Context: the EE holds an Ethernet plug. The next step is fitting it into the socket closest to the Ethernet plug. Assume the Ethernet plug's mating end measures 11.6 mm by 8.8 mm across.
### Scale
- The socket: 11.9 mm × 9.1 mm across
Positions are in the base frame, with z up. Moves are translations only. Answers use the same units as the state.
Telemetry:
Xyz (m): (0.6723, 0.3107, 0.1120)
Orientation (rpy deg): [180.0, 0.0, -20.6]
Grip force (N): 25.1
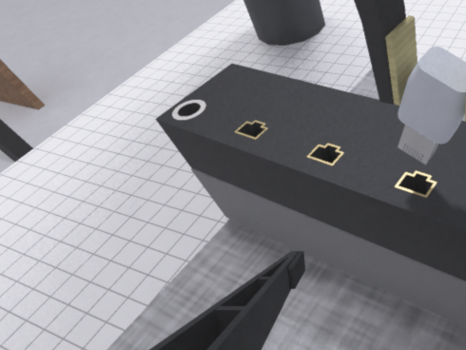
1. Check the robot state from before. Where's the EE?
(0.6723, 0.3107, 0.1120)
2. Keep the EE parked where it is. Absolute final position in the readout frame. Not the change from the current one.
(0.6723, 0.3107, 0.1120)
